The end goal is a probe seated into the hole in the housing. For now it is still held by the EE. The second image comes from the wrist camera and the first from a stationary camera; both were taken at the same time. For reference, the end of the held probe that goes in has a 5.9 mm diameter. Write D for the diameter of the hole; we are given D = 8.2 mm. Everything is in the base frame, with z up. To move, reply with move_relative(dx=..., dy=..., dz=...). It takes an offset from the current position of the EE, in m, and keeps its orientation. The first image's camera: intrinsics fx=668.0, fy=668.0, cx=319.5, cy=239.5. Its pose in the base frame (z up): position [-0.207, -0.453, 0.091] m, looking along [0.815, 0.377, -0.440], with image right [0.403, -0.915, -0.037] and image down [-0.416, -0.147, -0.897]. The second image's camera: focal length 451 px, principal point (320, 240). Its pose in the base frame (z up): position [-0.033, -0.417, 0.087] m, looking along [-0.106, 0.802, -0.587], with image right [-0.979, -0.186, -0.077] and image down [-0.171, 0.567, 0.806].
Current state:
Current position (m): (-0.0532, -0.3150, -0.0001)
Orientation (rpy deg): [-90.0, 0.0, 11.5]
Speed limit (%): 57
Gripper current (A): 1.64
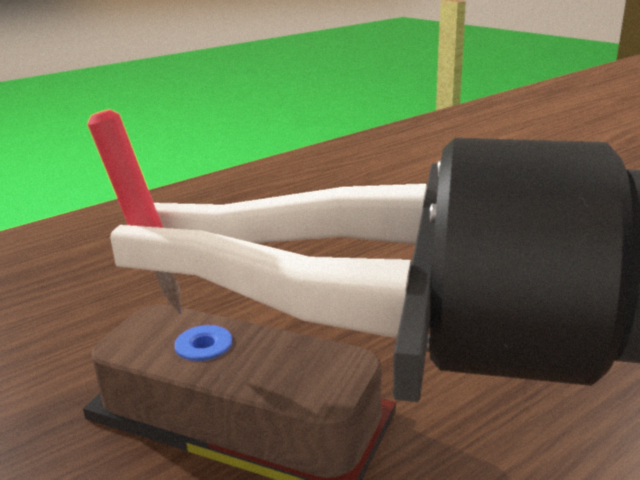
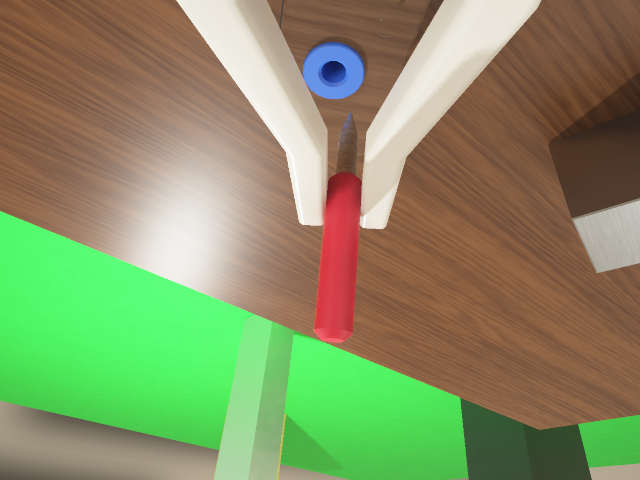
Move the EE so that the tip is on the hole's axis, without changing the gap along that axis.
move_relative(dx=0.0070, dy=-0.0027, dz=0.0000)
